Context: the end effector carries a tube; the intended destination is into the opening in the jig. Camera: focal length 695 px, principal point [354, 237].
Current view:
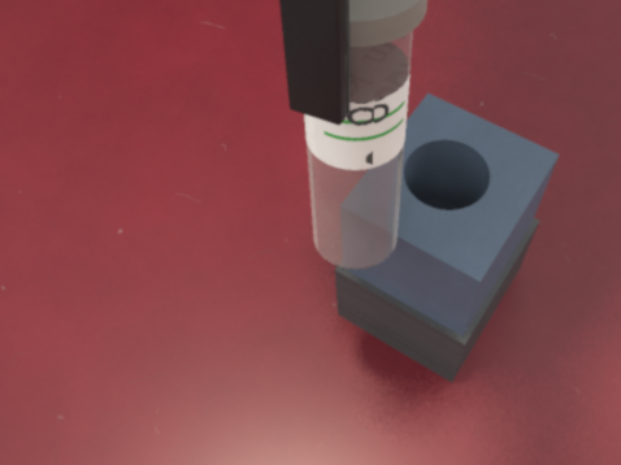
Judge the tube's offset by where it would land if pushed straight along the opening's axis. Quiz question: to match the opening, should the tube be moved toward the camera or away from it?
Away from it

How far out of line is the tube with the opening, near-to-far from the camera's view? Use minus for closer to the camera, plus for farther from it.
-29.4 mm

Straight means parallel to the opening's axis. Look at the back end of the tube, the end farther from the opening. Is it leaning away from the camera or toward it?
Away

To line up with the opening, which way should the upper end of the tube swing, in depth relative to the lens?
Toward the lens

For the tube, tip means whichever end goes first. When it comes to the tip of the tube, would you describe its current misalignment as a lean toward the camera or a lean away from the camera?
Toward

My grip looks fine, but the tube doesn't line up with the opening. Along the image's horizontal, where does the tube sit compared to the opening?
To the left of it.

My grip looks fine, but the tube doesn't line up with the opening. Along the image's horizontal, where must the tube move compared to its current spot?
To the right of it.

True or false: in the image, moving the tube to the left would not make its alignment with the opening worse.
False
